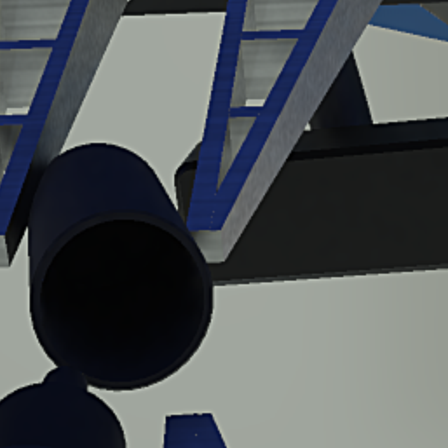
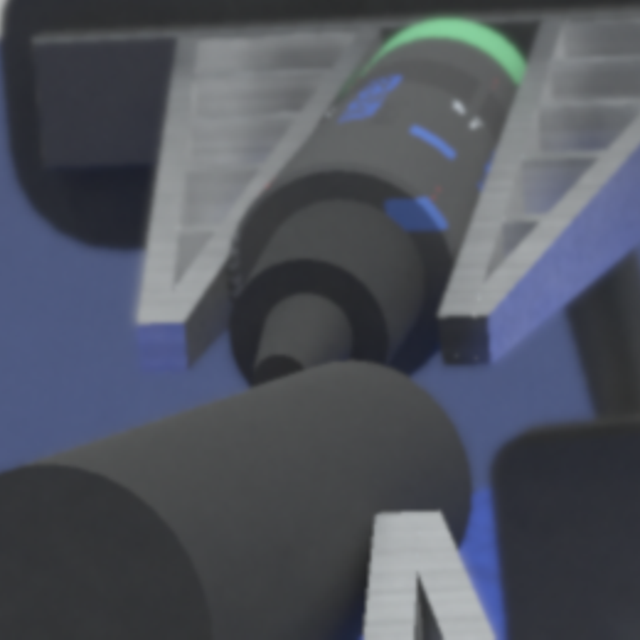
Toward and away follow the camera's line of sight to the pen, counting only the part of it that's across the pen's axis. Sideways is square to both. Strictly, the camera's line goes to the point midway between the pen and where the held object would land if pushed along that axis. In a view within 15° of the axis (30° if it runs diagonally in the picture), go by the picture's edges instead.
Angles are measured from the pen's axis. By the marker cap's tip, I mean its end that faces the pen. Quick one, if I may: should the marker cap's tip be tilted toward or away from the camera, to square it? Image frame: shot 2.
Toward
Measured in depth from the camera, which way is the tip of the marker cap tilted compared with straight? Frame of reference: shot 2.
Away from the camera
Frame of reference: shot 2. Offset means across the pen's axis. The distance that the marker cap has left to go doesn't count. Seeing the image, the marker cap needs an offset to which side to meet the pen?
The left
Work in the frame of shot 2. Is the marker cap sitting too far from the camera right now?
Yes
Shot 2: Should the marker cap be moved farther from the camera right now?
No
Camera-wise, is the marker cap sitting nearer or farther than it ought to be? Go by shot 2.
farther
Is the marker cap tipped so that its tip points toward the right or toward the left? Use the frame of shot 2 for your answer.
Its tip points toward the right.
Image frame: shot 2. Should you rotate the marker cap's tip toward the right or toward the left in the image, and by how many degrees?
Toward the left, 13.4°
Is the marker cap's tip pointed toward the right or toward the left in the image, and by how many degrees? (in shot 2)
Toward the right, 13.4°
